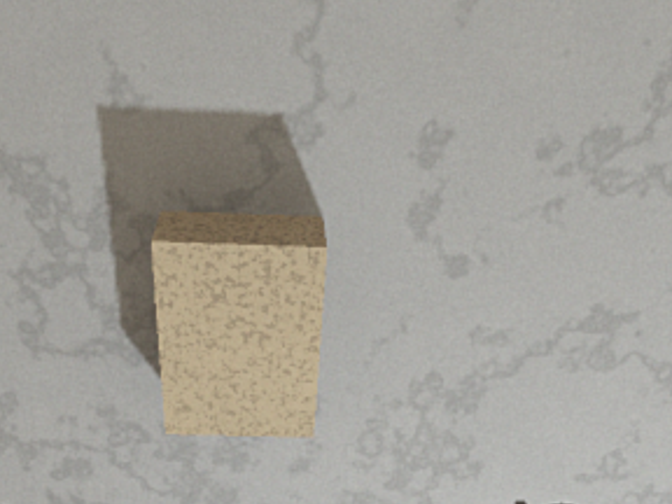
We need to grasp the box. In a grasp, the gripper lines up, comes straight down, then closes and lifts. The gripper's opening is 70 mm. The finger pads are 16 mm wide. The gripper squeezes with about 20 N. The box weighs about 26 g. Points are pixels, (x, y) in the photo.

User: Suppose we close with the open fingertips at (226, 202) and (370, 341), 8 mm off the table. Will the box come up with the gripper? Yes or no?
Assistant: No
